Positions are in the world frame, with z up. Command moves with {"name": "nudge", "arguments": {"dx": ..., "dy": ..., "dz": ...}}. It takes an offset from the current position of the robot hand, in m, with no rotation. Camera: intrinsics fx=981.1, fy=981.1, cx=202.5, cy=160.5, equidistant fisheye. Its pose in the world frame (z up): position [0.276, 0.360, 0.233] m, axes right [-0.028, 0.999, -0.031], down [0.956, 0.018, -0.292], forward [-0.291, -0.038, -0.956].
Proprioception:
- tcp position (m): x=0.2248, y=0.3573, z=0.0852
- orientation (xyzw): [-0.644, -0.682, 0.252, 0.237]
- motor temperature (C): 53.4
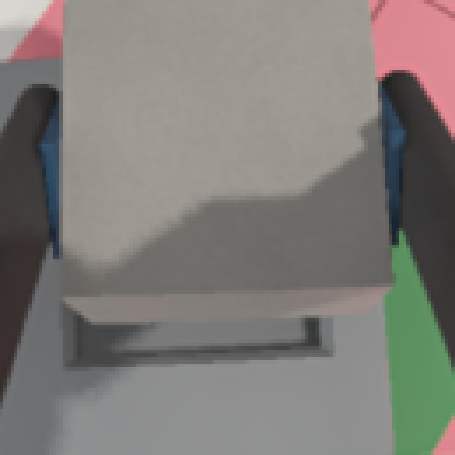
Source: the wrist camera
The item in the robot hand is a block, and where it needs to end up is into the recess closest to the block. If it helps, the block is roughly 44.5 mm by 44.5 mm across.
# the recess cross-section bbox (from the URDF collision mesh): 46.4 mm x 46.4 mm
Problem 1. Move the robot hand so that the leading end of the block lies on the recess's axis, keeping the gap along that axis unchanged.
{"name": "nudge", "arguments": {"dx": 0.0024, "dy": -0.0062, "dz": 0.0000}}

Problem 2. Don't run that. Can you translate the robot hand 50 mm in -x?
{"name": "nudge", "arguments": {"dx": -0.0500, "dy": 0.0000, "dz": 0.0000}}
